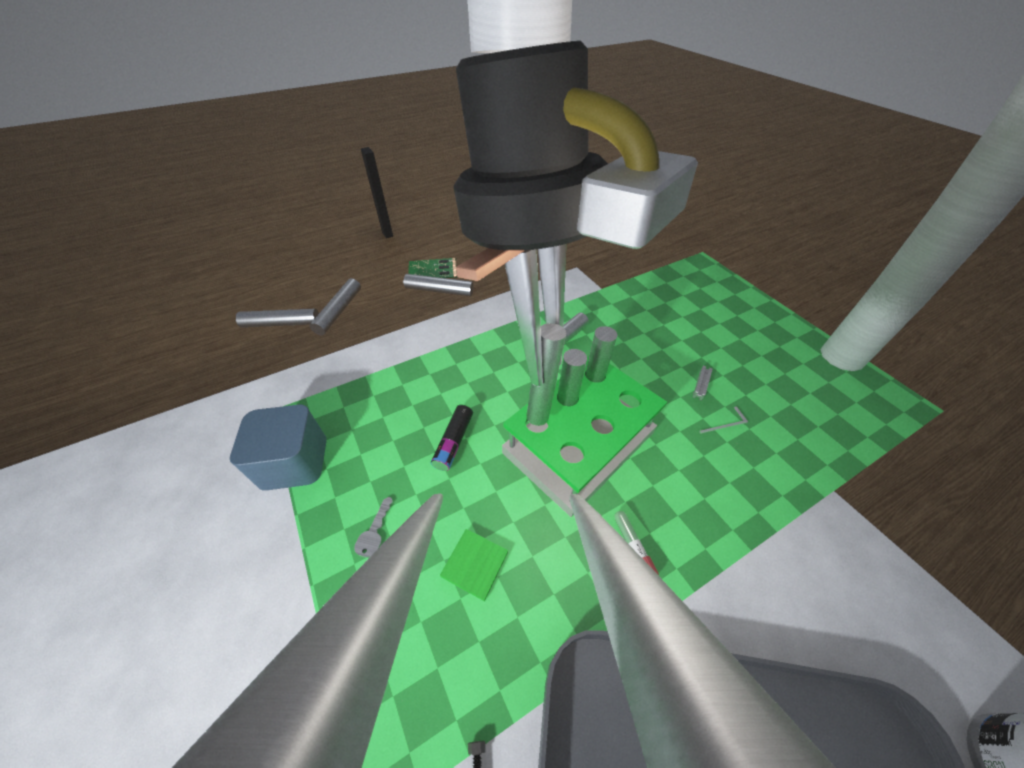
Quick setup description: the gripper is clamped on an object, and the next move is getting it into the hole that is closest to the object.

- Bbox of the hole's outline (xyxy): [525, 413, 548, 432]
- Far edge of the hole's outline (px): x=538, y=413
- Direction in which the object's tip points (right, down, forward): [-0.07, 0.70, 0.71]
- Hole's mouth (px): x=537, y=422
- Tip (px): x=537, y=416
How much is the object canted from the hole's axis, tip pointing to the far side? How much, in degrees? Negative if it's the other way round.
-5
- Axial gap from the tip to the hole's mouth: 9.9 mm
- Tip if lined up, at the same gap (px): x=537, y=416
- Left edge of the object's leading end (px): x=526, y=415
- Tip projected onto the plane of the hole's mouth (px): x=536, y=423
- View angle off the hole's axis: 34°
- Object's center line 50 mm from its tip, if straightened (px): x=541, y=377
